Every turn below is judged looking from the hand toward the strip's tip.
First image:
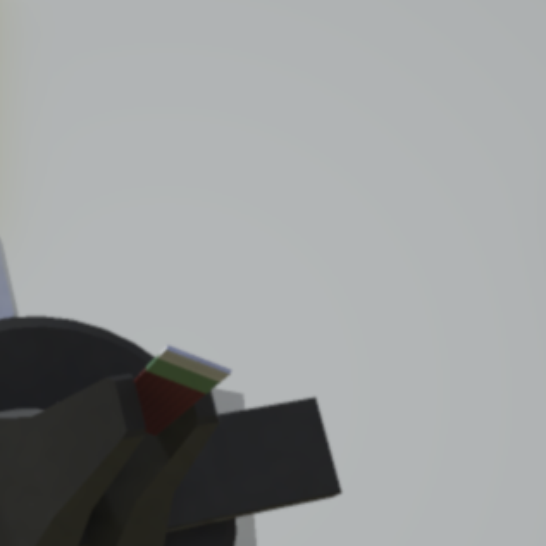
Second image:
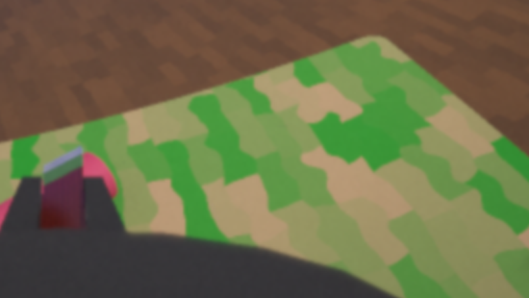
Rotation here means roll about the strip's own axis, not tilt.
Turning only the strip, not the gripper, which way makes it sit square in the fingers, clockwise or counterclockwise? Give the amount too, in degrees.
clockwise, 30.6°
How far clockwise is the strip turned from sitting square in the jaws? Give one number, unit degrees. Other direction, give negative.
-30.6
